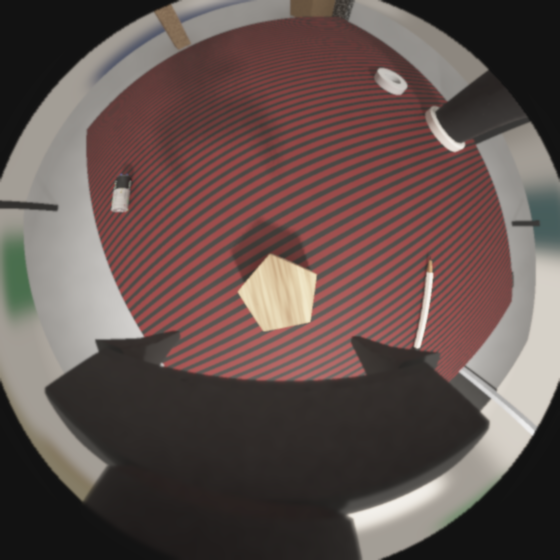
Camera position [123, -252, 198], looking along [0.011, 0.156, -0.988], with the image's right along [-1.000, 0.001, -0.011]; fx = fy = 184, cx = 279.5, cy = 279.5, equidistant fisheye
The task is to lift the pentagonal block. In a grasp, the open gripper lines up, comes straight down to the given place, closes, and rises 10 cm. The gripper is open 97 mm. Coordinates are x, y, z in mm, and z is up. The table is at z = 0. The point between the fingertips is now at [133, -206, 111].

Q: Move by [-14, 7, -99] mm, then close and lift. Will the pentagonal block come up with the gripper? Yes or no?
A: Yes
